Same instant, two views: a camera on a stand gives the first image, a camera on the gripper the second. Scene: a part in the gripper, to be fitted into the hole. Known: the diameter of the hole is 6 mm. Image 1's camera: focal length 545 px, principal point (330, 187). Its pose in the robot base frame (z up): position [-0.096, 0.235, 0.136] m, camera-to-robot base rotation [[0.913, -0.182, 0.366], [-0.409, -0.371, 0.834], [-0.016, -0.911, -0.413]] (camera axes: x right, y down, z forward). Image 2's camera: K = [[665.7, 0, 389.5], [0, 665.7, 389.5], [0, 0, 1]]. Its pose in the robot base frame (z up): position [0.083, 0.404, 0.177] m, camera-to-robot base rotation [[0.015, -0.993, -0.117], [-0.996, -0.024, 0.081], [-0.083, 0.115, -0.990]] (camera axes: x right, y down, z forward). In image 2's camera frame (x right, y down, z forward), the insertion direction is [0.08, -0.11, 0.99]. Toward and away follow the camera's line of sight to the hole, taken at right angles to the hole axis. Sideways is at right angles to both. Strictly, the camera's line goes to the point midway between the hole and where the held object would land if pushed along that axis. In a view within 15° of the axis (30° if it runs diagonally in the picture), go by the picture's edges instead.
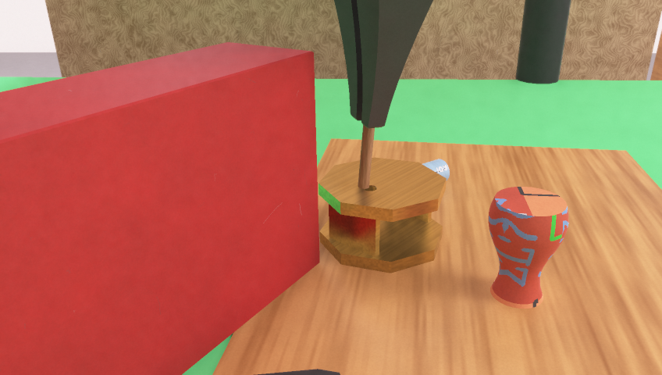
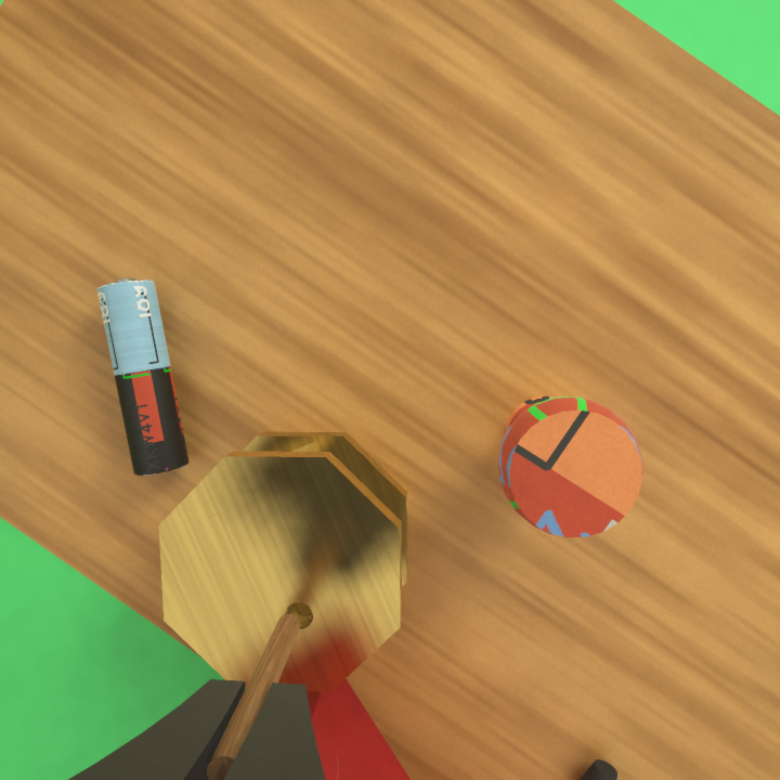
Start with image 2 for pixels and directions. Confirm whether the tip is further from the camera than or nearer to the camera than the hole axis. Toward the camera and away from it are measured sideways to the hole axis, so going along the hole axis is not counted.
further
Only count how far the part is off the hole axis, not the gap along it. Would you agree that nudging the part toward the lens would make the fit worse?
No
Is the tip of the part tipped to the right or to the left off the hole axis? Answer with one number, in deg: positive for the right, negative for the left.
-1.3
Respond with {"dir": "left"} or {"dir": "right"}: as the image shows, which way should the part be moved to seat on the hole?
{"dir": "right"}
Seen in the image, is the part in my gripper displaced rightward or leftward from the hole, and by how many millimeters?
Leftward, 1.1 mm
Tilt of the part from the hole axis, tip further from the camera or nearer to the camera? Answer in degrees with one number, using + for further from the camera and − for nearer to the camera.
4.2
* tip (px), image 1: (363, 186)
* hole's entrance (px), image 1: (369, 188)
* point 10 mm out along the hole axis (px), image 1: (370, 167)
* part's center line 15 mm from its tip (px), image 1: (366, 156)
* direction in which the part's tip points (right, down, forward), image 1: [-0.06, 0.90, 0.43]
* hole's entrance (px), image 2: (299, 615)
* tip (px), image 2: (289, 624)
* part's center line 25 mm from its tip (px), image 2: (266, 677)
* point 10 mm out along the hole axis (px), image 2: (289, 636)
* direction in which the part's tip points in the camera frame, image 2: [0.03, -0.06, 1.00]
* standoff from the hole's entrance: 0.4 mm
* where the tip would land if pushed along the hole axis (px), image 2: (289, 623)
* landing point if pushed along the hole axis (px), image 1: (363, 187)
